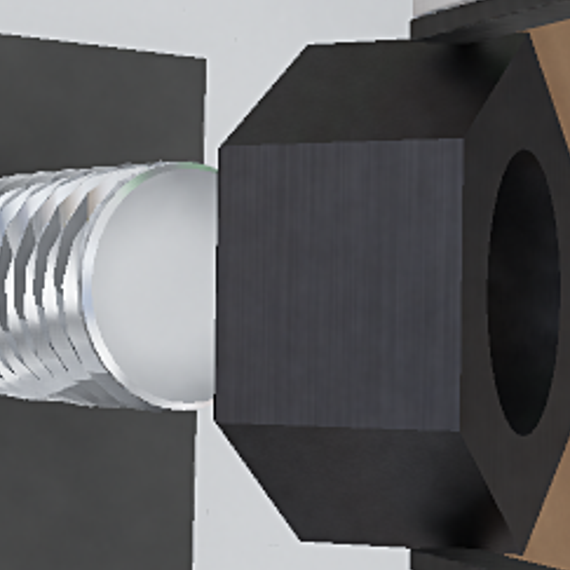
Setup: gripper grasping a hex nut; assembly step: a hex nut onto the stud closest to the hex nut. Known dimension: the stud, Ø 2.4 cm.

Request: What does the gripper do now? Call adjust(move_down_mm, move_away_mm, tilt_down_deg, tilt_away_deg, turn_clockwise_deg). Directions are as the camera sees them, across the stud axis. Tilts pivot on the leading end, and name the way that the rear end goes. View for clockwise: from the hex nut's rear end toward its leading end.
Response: adjust(-0.6, -4.6, 0, -31, 0)
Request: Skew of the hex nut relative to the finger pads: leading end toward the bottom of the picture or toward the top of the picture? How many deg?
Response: 0 deg
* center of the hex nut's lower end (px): [300, 292]
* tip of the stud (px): [191, 285]
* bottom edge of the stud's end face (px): [191, 403]
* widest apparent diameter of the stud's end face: 234 px
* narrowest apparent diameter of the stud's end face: 192 px
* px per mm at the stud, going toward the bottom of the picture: 10.8
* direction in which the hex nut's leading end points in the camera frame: [-0.90, 0.00, 0.44]
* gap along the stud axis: 10 mm
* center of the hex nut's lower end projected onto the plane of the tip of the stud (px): [232, 292]
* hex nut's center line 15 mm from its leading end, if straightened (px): [411, 292]
